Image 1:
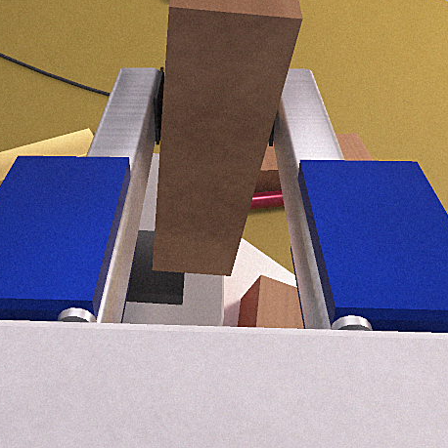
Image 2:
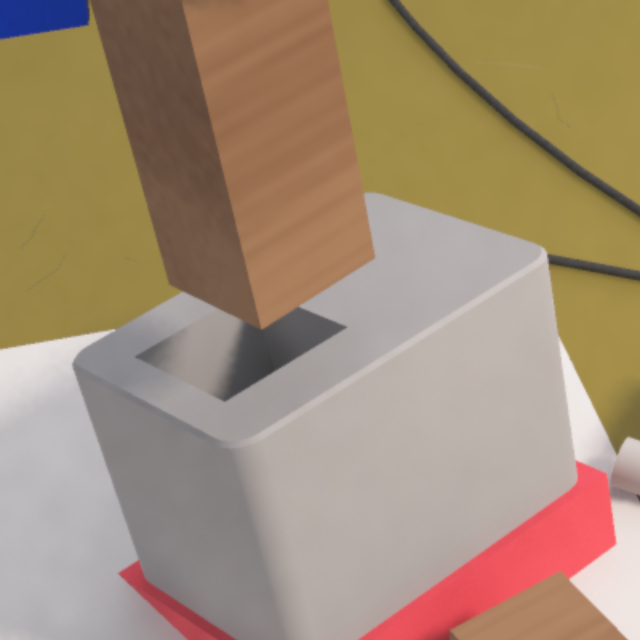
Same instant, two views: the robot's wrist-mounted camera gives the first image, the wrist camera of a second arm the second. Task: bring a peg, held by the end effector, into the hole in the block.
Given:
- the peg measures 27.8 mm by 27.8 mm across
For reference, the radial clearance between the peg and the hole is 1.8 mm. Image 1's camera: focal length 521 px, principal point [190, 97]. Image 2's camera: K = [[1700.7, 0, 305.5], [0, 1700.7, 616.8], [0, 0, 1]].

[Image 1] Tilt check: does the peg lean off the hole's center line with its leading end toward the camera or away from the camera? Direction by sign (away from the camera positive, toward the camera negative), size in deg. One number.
1
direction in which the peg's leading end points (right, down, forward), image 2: [0.19, 0.73, 0.66]
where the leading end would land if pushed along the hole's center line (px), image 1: [191, 267]
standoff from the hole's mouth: 21.0 mm
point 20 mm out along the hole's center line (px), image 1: [144, 236]
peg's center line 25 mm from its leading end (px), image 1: [199, 199]
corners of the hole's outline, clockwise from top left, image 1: [112, 228], [187, 232], [182, 305], [99, 299]

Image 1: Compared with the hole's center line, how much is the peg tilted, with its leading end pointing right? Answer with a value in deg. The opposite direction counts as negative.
-3
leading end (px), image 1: [192, 238]
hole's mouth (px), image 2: [239, 342]
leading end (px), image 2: [271, 271]

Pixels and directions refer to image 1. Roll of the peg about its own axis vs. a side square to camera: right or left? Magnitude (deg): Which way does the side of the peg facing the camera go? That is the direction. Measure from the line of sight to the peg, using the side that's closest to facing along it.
right, 6 deg
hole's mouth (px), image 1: [145, 264]

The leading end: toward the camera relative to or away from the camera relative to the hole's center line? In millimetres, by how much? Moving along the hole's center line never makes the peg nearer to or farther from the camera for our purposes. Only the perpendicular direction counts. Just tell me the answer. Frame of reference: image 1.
toward, 1.7 mm
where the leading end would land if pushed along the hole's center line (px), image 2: [295, 367]
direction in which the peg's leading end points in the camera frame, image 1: [-0.08, 0.72, 0.69]
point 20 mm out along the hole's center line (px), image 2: [215, 253]
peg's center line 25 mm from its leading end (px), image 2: [242, 149]
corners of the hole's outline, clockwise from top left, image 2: [134, 356], [253, 287], [347, 327], [224, 402]
